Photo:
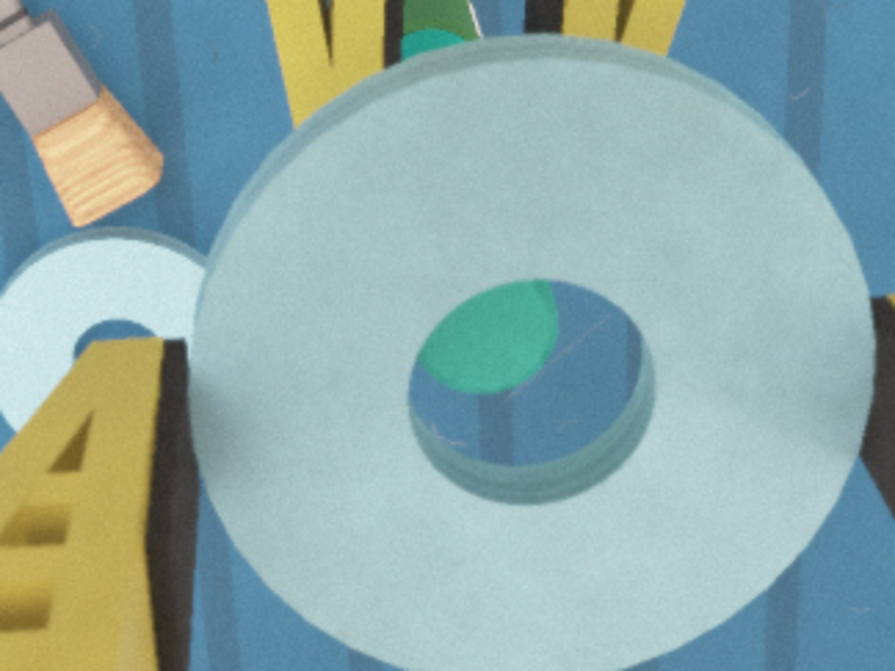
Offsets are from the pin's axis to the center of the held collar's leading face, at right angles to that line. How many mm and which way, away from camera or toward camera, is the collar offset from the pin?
2 mm away from the camera.
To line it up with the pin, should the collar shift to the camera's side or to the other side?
the camera's side
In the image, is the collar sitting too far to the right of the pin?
Yes
